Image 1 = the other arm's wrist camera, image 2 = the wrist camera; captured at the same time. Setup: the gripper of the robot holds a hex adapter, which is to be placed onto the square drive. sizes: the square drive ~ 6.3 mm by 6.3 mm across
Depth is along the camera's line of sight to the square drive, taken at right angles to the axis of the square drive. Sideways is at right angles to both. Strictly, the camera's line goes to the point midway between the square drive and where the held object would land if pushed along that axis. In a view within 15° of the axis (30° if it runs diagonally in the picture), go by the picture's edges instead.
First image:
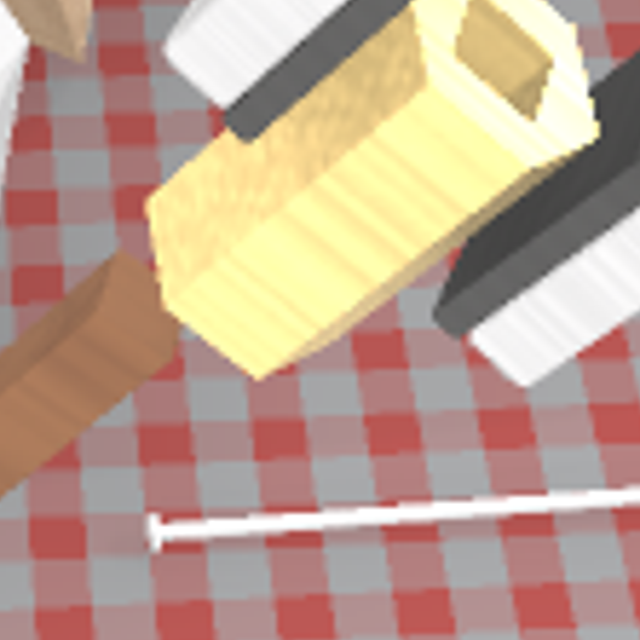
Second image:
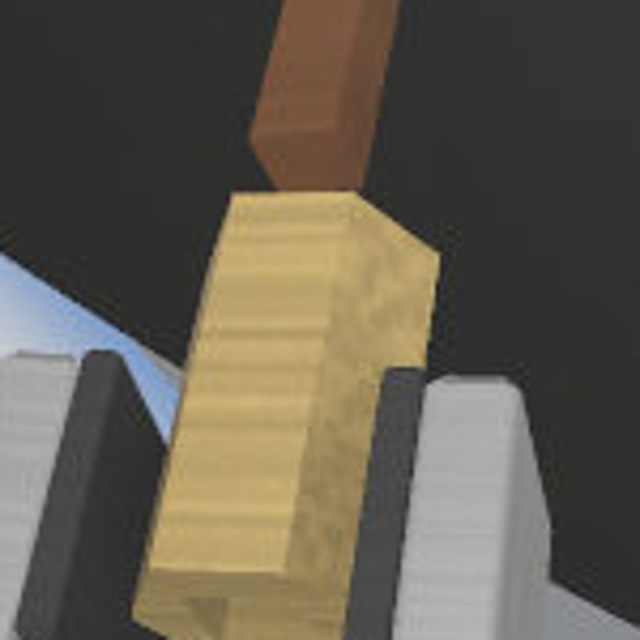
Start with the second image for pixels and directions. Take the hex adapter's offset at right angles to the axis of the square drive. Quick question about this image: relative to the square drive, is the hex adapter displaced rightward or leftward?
It's displaced rightward.
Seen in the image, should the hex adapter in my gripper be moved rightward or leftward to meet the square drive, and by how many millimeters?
Leftward, 2 mm
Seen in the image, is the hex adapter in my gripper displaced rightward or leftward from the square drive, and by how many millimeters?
Rightward, 2 mm
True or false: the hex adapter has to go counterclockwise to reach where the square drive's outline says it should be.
True.
